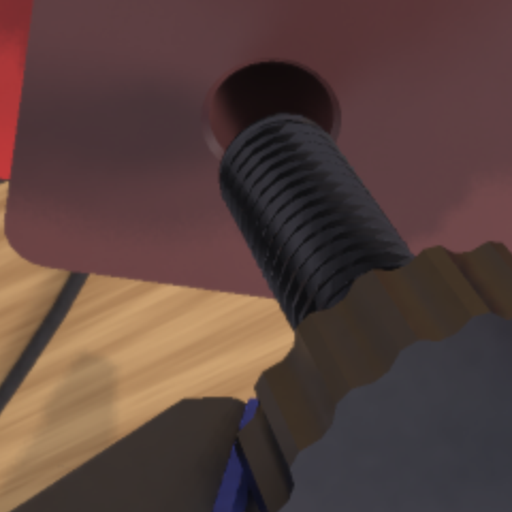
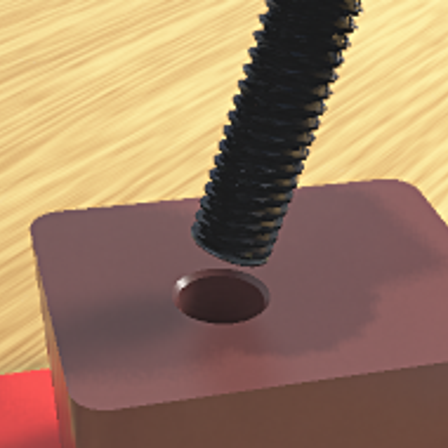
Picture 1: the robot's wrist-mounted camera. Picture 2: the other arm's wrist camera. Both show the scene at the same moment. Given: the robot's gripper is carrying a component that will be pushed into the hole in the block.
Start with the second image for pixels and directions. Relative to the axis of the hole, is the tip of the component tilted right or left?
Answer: left

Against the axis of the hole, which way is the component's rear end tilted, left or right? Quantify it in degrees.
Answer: 17° right

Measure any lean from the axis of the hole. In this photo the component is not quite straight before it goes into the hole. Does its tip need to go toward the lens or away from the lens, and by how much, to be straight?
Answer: Away from the lens, 9°

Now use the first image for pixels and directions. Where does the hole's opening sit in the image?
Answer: [271, 120]

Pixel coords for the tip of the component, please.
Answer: [275, 164]

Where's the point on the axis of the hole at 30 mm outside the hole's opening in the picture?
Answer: [260, 243]

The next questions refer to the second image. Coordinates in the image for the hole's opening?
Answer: [221, 295]

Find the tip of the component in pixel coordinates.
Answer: [229, 247]

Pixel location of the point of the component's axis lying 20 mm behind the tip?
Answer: [266, 139]

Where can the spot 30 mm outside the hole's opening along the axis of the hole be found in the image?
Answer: [224, 141]

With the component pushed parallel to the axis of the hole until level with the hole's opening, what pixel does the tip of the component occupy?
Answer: [227, 296]

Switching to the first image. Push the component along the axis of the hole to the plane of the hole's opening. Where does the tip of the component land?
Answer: [278, 126]

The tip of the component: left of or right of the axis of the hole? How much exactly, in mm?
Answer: 1.0 mm right
